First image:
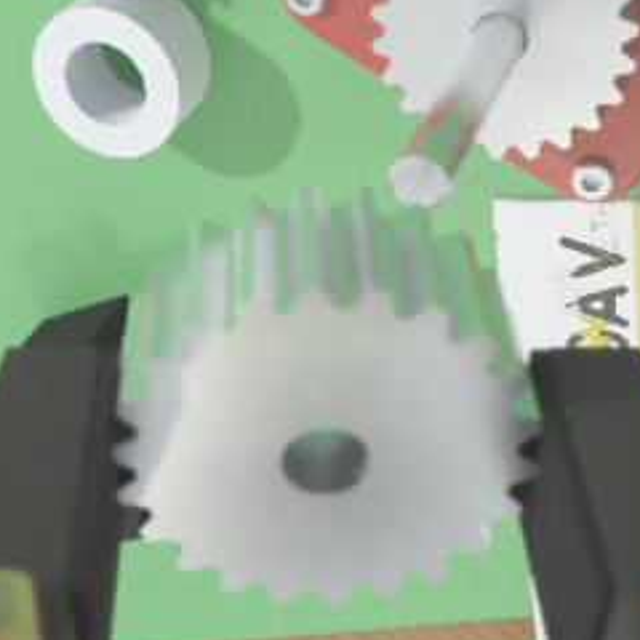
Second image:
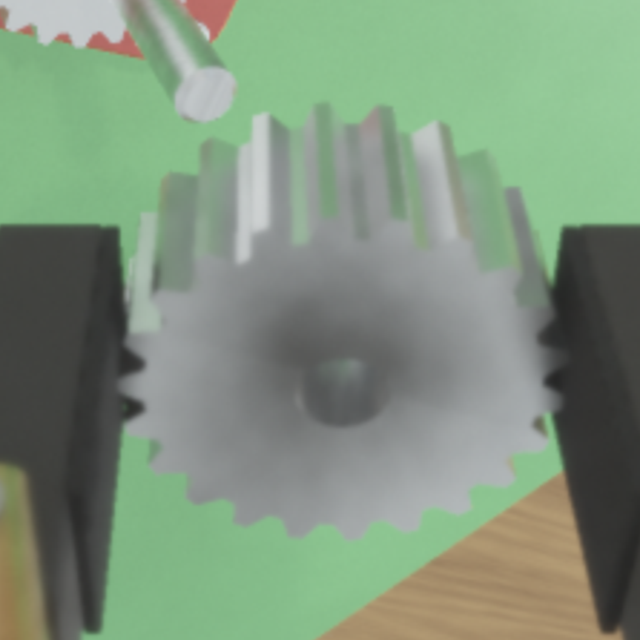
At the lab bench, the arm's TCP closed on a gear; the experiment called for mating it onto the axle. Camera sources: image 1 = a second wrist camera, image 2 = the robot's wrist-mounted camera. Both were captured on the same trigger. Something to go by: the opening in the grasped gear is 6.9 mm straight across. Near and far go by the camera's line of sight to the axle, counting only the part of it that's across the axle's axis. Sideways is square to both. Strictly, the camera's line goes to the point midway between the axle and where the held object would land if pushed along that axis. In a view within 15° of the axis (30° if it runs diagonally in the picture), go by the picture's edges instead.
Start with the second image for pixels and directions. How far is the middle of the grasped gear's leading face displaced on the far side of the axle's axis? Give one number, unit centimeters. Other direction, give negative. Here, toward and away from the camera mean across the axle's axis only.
-0.04

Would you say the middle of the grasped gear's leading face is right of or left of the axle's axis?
Right

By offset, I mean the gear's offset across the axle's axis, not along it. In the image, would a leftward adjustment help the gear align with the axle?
Yes

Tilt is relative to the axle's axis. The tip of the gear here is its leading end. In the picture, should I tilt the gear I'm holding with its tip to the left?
Yes

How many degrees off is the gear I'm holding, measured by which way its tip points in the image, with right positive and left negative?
19°

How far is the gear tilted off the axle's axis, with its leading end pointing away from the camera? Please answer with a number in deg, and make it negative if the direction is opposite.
11

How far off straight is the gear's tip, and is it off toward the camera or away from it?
11°, away from the camera
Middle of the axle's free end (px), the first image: (415, 187)
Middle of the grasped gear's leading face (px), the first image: (318, 350)
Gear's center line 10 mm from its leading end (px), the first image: (323, 429)
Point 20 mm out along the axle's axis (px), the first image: (355, 294)
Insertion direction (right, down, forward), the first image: [0.36, -0.54, 0.76]
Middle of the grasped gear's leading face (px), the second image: (334, 272)
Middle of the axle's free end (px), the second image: (208, 100)
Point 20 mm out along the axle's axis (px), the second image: (288, 224)
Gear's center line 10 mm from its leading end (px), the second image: (340, 358)
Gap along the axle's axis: 2.79 cm
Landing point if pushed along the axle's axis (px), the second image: (216, 90)
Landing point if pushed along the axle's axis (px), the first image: (407, 193)

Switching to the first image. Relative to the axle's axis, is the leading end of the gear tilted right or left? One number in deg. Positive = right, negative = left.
-20

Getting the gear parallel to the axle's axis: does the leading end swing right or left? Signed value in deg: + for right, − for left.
20
